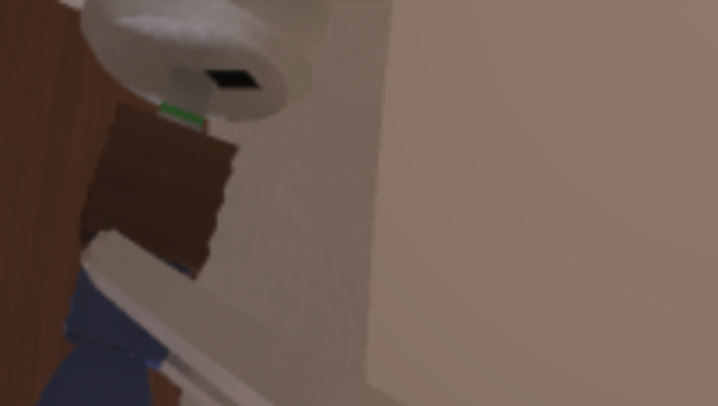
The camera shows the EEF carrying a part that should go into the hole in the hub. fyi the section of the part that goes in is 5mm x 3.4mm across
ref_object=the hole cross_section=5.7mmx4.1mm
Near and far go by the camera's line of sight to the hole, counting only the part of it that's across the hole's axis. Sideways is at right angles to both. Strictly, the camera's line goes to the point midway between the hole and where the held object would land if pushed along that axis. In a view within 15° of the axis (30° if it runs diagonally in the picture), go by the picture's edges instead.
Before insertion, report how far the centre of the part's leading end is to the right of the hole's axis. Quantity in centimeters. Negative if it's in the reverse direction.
-0.5
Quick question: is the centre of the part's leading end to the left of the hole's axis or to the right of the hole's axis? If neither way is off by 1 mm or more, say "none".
left
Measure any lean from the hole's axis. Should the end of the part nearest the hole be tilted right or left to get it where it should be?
left
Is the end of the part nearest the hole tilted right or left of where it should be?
right
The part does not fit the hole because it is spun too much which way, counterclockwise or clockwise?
clockwise
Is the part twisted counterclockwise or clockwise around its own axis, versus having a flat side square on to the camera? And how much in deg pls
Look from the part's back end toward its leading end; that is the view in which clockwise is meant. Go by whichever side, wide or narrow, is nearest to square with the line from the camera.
Hard to tell from this view: somewhere between 16° clockwise and 22° counterclockwise. I'd look again from closer, or from another side.
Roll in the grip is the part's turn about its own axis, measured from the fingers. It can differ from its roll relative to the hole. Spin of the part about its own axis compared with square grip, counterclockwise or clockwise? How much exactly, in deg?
Can't tell exactly from this view: probably between 36° clockwise and 2° counterclockwise. A closer look or another angle would help.
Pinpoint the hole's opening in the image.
(233, 80)
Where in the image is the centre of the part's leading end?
(192, 79)
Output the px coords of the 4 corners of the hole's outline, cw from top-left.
(204, 70), (247, 70), (263, 89), (220, 89)
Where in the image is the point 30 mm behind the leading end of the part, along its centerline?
(117, 332)
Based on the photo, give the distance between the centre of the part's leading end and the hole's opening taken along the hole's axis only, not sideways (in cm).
0.1 cm
